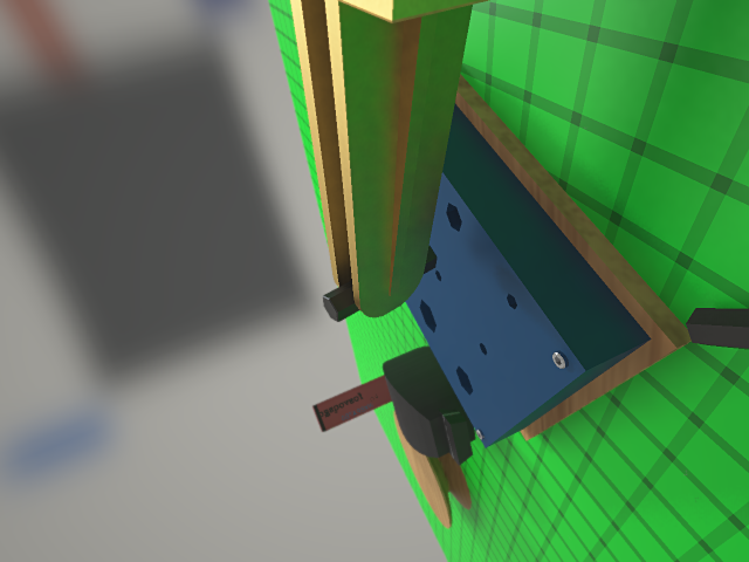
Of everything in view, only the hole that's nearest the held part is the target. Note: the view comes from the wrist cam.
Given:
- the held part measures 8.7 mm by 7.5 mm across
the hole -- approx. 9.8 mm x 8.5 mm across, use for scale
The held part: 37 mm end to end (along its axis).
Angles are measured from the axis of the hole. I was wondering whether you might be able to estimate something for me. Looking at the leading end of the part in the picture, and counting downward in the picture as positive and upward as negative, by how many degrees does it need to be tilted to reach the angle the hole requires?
+6.3°
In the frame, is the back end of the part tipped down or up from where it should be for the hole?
down
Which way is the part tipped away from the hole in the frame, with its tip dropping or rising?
rising
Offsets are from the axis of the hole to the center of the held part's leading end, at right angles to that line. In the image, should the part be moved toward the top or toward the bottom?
Top
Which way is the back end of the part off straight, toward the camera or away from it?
Toward the camera, by 12.5°.
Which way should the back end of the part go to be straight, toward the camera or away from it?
Away from the camera, by 12.5°.
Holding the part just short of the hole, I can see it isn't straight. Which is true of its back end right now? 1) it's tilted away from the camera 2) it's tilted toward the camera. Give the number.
2
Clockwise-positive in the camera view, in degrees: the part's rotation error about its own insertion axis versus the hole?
-11.1°
